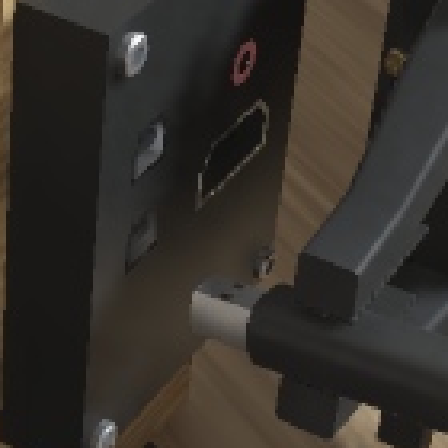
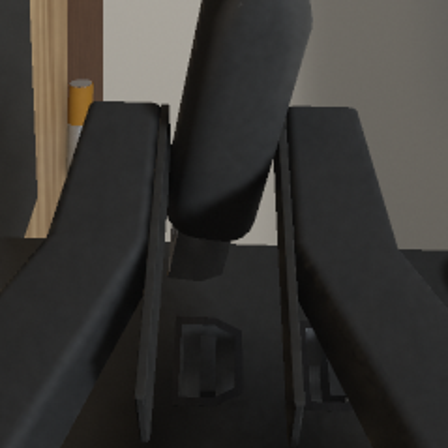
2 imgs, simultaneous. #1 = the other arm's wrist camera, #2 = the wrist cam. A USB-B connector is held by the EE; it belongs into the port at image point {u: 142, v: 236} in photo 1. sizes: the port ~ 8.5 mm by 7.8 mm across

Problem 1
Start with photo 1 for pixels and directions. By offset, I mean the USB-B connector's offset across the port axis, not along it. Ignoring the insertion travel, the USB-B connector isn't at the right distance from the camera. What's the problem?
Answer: It's too close to the camera.
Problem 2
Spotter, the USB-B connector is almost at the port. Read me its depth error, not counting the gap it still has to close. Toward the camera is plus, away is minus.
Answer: +3.8 mm
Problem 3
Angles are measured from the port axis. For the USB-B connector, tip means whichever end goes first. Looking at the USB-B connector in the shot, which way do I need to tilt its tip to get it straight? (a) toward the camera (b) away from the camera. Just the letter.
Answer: a
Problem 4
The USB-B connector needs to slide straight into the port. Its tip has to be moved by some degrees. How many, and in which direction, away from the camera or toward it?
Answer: 9.9 degrees, toward the camera.
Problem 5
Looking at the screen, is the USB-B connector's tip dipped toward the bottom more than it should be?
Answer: Yes
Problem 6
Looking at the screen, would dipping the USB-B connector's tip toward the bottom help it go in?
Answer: No
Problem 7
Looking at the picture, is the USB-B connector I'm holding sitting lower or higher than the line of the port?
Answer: lower
